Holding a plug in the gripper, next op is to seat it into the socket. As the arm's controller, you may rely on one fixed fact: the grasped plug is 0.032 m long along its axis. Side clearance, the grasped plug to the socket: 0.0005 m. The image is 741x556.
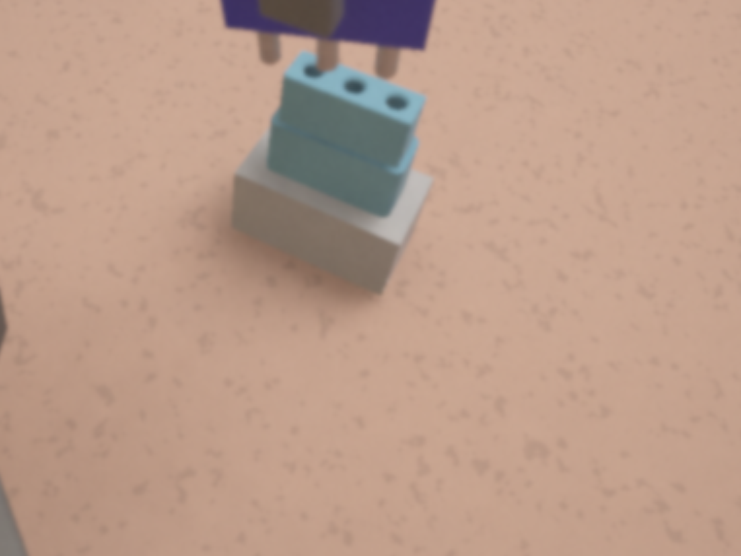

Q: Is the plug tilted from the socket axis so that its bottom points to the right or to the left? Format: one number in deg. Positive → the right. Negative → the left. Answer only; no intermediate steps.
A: 5

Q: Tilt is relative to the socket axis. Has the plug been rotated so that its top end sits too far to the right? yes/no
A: no

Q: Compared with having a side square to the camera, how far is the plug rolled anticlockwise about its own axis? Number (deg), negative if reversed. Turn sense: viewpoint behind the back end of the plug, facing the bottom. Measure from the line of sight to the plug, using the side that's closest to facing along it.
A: -8

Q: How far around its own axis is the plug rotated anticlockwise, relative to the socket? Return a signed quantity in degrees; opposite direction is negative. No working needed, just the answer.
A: 16

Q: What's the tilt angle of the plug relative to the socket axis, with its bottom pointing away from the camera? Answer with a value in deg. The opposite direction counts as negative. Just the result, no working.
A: 16

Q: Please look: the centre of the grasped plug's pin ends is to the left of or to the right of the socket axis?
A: left

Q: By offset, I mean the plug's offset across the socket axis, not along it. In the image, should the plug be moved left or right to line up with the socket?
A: Right

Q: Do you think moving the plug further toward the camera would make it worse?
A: Yes

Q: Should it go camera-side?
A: No.

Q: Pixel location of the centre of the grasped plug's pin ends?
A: (327,62)

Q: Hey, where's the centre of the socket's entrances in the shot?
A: (354,85)

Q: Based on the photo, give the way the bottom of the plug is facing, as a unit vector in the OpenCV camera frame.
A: [0.09, 0.40, 0.91]

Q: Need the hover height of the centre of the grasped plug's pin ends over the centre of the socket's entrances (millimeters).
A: 30

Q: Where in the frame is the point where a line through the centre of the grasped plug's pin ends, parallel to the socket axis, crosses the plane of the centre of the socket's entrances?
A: (309,163)

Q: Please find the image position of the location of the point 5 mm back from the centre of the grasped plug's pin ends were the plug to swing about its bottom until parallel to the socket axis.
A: (330,43)
